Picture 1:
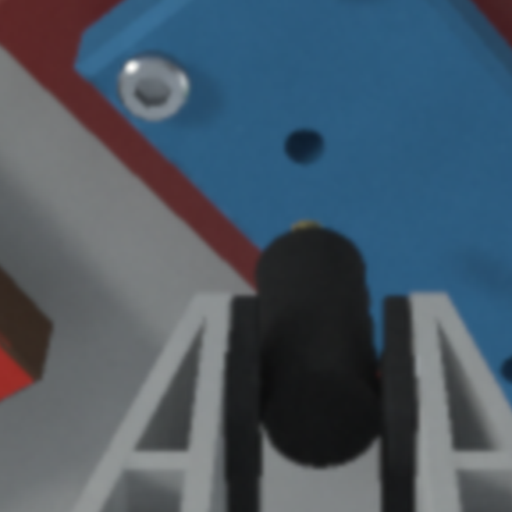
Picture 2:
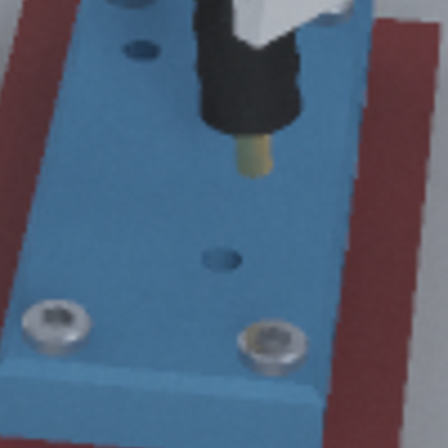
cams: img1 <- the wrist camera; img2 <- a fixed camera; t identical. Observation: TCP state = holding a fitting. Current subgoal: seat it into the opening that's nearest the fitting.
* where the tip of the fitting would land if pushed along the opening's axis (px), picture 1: (307, 184)
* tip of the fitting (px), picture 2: (254, 167)
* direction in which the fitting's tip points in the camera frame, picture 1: [-0.05, -0.46, 0.88]
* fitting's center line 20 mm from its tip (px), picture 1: (316, 349)
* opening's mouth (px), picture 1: (304, 146)
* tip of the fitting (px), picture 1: (307, 235)
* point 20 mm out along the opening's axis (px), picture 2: (230, 94)
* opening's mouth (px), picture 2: (221, 259)
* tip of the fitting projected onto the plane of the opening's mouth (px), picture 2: (249, 241)
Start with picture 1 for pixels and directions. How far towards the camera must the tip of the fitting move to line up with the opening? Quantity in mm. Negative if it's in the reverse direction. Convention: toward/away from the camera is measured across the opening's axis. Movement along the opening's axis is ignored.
4
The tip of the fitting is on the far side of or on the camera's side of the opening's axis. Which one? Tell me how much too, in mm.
4 mm to the far side
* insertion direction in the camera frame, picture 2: [-0.06, 0.82, 0.57]
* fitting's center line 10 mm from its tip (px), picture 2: (249, 86)
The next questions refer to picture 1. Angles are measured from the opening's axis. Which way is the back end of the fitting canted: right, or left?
It's canted right.
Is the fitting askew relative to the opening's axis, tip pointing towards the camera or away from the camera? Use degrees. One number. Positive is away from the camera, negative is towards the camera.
6
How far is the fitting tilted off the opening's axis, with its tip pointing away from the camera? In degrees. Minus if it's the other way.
6
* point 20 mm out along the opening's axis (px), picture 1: (304, 264)
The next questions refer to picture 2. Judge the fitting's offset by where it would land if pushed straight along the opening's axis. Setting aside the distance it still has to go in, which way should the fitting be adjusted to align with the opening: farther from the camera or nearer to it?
Nearer
